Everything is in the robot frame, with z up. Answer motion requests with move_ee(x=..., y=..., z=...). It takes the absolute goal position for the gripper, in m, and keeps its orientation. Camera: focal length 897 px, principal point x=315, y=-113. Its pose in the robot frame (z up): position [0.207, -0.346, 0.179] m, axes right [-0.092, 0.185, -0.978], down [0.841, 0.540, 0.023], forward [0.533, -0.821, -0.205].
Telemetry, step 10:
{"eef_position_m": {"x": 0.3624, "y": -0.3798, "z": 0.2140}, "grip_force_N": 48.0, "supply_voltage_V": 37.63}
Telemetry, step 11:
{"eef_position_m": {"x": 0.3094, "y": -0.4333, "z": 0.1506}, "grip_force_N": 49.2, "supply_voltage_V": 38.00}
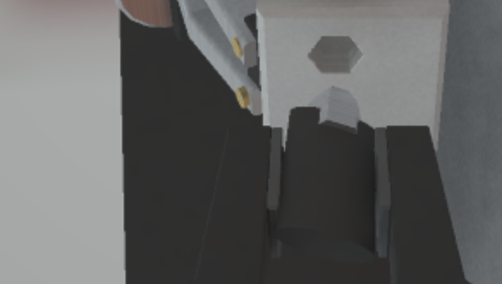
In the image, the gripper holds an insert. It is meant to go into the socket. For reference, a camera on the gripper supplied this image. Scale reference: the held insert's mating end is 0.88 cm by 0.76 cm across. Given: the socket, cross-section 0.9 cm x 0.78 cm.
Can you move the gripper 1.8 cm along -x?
move_ee(x=0.2914, y=-0.4333, z=0.1506)

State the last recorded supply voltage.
38.00 V

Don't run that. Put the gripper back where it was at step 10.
move_ee(x=0.3624, y=-0.3798, z=0.2140)
